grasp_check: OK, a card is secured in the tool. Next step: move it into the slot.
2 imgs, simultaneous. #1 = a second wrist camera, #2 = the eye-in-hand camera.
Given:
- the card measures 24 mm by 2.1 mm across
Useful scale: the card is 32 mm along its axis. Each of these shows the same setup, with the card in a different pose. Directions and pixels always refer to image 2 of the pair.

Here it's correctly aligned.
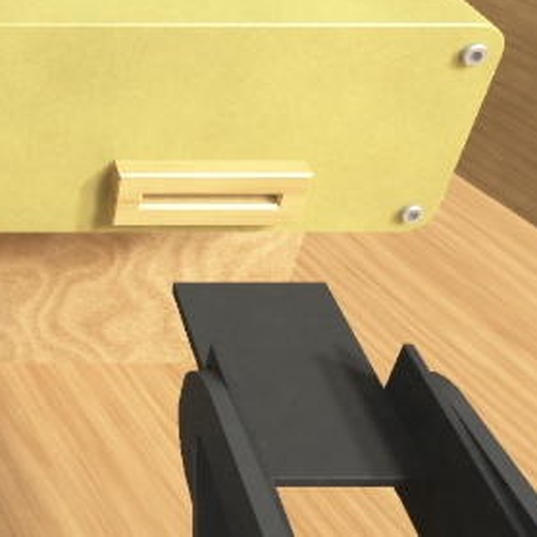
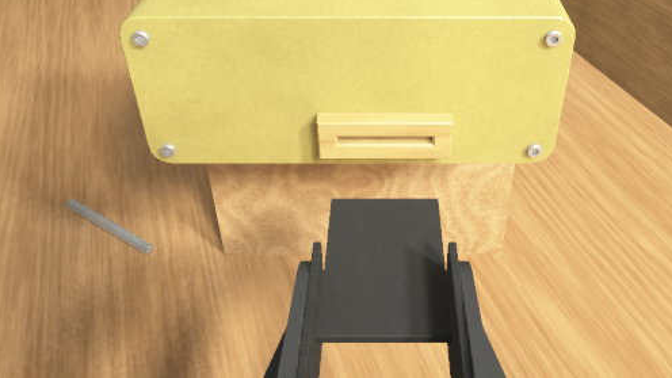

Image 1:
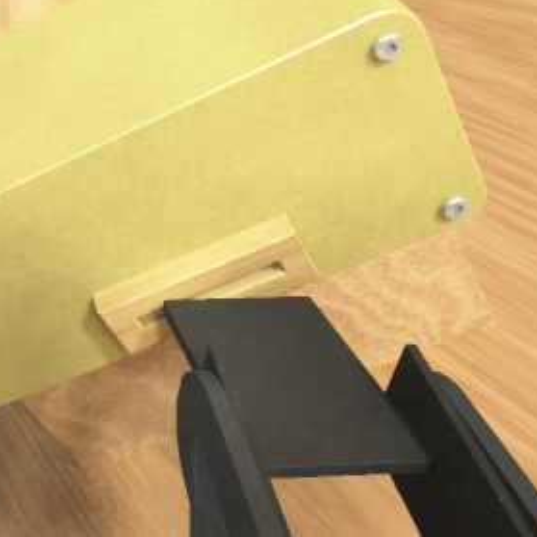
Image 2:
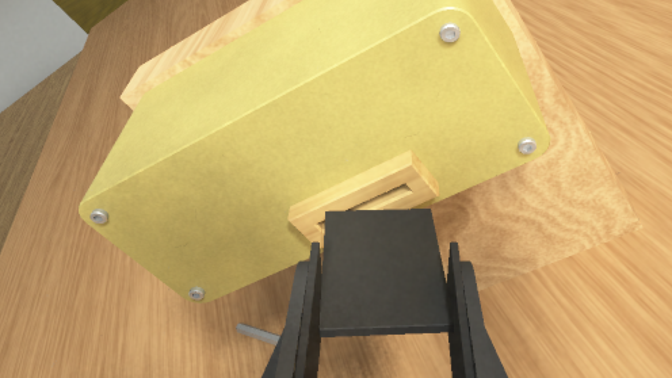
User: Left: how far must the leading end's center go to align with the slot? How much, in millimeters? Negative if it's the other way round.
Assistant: 3.7
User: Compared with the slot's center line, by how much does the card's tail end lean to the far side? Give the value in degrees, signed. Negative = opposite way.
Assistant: -10.5
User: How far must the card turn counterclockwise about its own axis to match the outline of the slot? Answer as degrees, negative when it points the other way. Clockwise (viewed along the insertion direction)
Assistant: 33.9
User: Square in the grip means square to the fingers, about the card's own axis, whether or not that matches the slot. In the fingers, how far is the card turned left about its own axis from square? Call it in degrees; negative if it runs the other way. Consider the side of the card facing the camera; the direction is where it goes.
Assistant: -1.0
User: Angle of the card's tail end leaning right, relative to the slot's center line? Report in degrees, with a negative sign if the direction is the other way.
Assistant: 3.2
